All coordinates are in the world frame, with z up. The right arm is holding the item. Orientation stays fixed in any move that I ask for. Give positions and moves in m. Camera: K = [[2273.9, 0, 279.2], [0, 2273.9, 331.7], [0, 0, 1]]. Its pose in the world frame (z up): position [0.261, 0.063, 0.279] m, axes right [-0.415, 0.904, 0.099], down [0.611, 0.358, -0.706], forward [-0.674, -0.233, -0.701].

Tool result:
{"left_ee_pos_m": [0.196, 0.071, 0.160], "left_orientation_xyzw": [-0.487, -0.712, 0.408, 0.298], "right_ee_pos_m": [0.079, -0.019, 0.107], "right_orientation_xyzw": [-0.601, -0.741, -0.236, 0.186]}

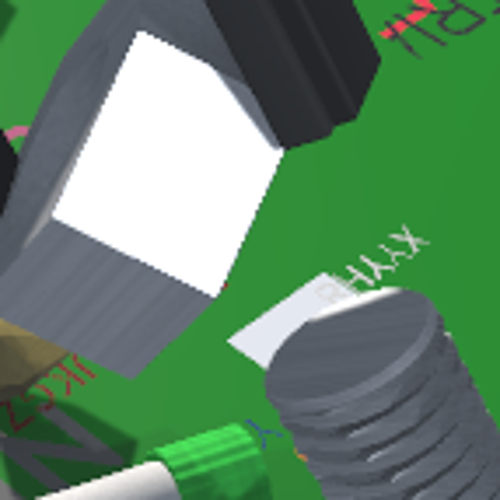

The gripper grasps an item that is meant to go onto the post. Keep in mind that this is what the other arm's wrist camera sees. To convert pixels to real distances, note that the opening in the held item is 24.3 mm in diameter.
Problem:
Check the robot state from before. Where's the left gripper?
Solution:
[0.196, 0.071, 0.160]

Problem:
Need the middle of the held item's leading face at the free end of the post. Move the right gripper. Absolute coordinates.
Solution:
[0.075, -0.001, 0.091]

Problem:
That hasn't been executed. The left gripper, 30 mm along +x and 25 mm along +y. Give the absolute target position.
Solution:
[0.226, 0.096, 0.160]
